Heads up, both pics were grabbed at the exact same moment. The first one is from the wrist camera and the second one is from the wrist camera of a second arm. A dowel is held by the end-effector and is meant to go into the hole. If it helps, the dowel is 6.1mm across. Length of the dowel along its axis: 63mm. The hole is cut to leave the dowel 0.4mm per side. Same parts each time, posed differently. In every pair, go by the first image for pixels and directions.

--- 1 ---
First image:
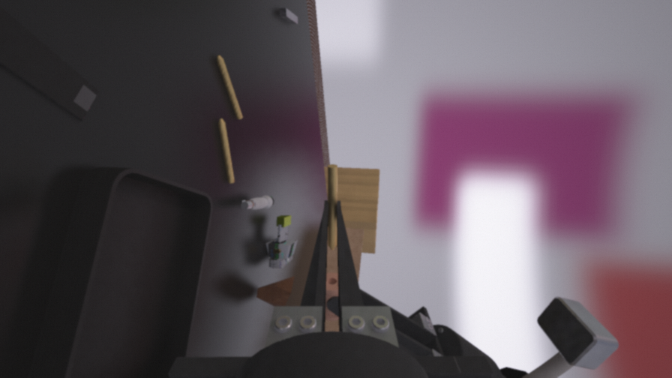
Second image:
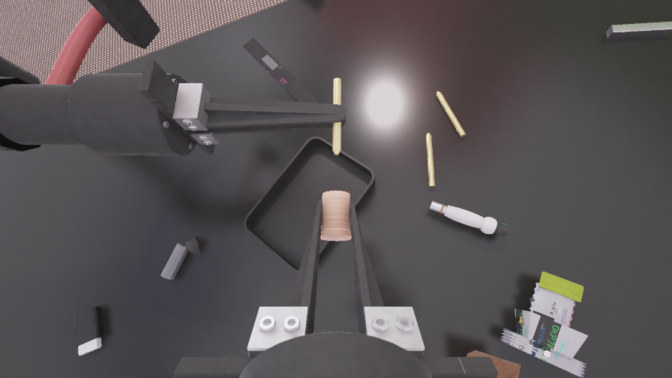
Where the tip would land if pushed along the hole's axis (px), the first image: (332, 281)

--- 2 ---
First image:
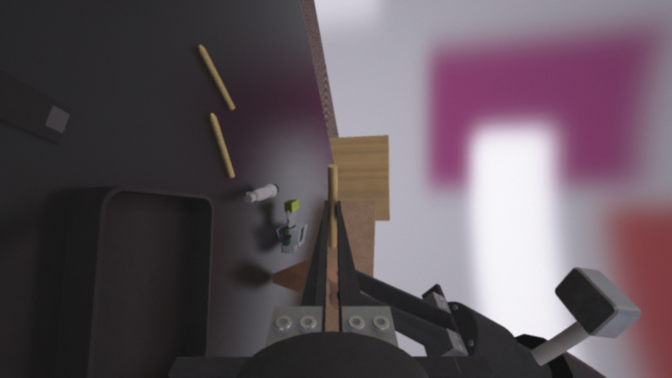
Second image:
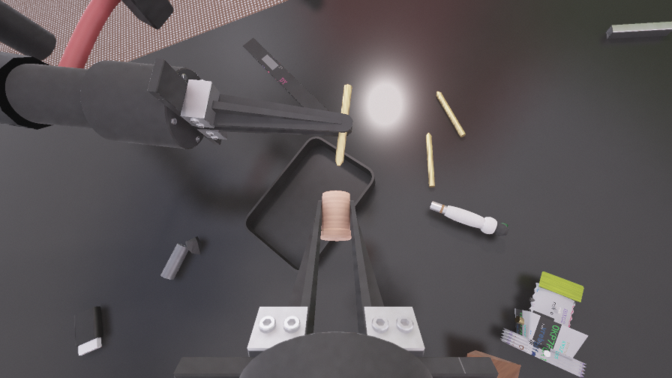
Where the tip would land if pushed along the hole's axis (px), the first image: (335, 271)
